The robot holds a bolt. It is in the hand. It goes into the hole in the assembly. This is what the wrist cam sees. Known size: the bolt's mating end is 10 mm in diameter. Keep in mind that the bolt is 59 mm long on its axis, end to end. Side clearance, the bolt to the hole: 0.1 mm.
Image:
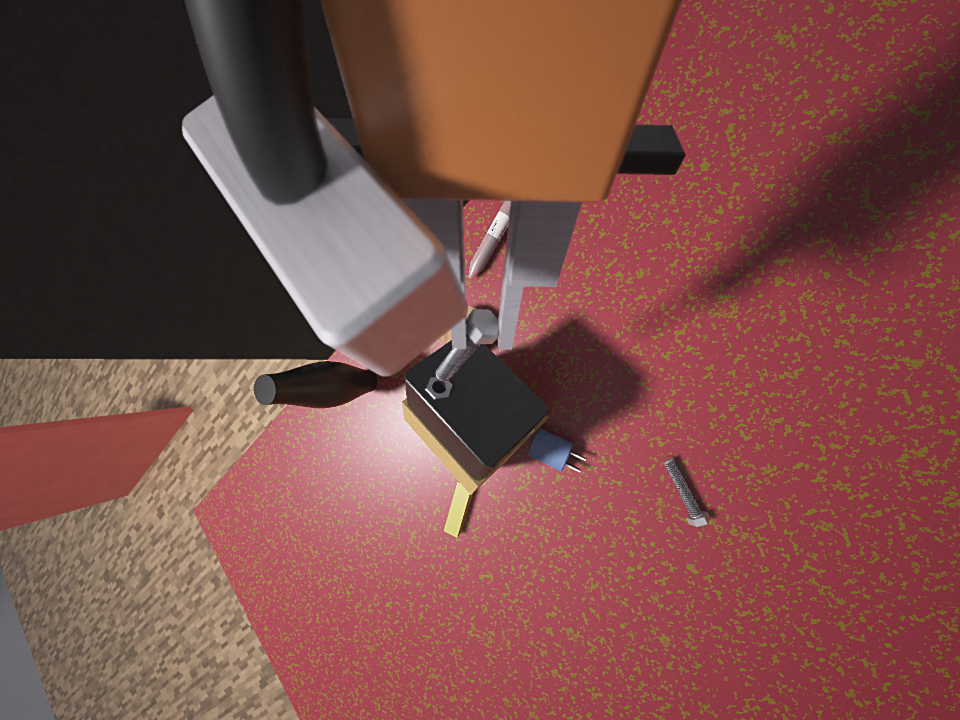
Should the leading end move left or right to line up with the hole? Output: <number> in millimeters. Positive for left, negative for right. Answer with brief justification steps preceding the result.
Leading end at (443, 374), hole at (439, 386)
Gap along the axis ≈ 34.5 mm
Pushed straight in, it lands at (440, 396)
Its miss has a component of 2.1 px right
Scale that way ≈ 1.45 px/mm
Offset = 2.1 / 1.45 = 1.4 mm
Answer: 1.4
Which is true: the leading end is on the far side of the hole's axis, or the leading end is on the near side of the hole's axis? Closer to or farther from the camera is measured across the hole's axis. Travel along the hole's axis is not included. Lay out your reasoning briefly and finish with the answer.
Leading end at (443, 374), hole at (439, 386)
Gap along the axis ≈ 34.5 mm
Pushed straight in, it lands at (440, 396)
Its miss has a component of 9.9 px to the near side
Scale that way ≈ 1.32 px/mm
Offset = 9.9 / 1.32 = 7.5 mm
Answer: Near side
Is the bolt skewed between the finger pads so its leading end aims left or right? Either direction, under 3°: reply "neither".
Left
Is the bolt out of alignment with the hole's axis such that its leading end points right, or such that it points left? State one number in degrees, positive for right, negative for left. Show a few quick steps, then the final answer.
Leading end at (443, 374)
50 mm back along its center line: (478, 331)
If it were straight, that would be at (448, 326)
The difference has a component of 29.9 px right
At about 2.08 px/mm, that's 29.9 / 2.08 = 14.4 mm
Its tail end leans asin(14.4 / 50) = 17° that way, so its leading end points left
Answer: -17
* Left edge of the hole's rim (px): (432, 386)
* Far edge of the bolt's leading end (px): (443, 367)
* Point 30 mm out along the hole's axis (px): (441, 366)
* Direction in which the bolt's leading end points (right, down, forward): [-0.43, 0.42, 0.80]
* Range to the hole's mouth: 24.4 cm
